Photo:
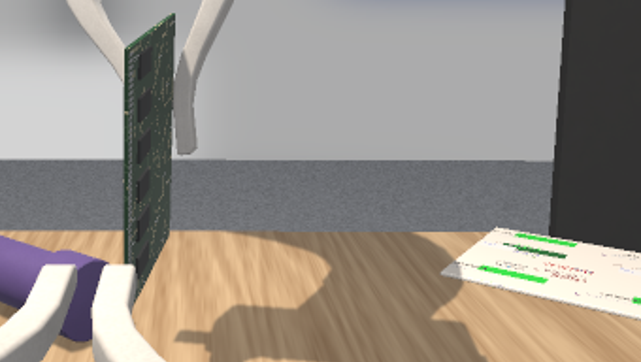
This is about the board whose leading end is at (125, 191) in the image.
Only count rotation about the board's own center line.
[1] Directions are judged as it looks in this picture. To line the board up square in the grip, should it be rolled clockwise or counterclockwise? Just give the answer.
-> Counterclockwise
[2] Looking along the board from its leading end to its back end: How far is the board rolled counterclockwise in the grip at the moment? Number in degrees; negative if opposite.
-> -14
